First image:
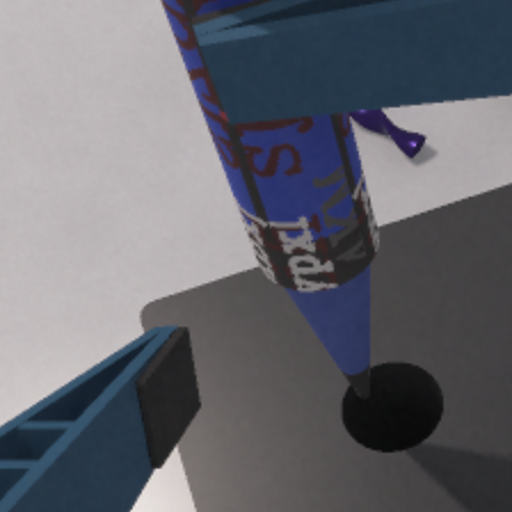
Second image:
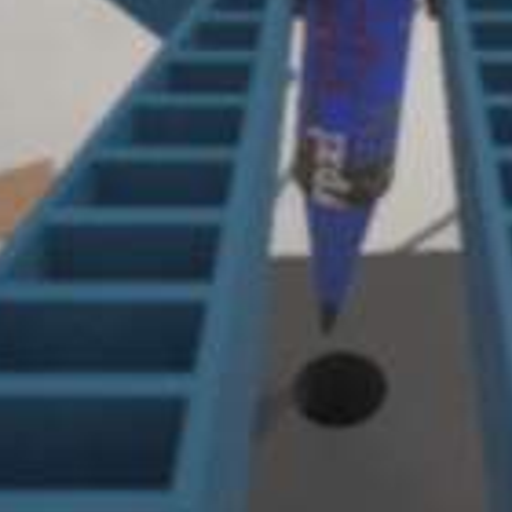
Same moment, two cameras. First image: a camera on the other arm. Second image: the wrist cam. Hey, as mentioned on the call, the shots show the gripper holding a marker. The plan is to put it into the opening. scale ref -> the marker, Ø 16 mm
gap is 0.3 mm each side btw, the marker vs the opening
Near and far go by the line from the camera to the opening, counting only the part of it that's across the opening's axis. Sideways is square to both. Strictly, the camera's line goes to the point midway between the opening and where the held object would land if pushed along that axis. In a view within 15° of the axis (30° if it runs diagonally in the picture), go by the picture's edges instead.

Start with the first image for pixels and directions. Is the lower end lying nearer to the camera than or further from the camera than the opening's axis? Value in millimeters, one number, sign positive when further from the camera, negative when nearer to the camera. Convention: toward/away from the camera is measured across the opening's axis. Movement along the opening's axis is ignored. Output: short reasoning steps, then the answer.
The first image: lower end at (364, 394), opening at (392, 406)
The second image: lower end at (326, 330), opening at (339, 388)
Let g be the gap along the axis, d the offset away from the first image's camera, and s the offset to the right in the first image
s ≈ -3.7 mm
In the first image it looks 3.0 mm out along the axis: 0.49 g + 0.87 d + 0.02 s = 3.0
In the second image it looks 9.4 mm out along the axis: 0.67 g - 0.08 d - 0.74 s = 9.4
Solving: g = 9.7 mm, d = -1.9 mm
Final answer: -1.9
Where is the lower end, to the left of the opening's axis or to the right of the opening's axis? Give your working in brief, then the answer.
Lower end at (364, 394), opening at (392, 406)
Gap along the axis ≈ 9.8 mm
Pushed straight in, it lands at (373, 423)
Its miss has a component of 23.1 px to the left
Scale that way ≈ 6.26 px/mm
Offset = 23.1 / 6.26 = 3.7 mm
Final answer: left
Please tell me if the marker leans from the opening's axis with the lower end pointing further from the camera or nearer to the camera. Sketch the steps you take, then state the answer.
If it were straight, the marker would be seen about 30° from end-on
It's seen about 37° from end-on
Its upper end leans 37 - 30 = 7° further from the camera, so its lower end points nearer to the camera
Final answer: nearer
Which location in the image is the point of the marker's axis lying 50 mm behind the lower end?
(291, 156)
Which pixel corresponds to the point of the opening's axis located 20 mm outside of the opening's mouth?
(373, 343)
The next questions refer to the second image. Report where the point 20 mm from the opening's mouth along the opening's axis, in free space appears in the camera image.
(334, 301)
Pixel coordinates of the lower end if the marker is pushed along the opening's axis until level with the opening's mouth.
(329, 371)
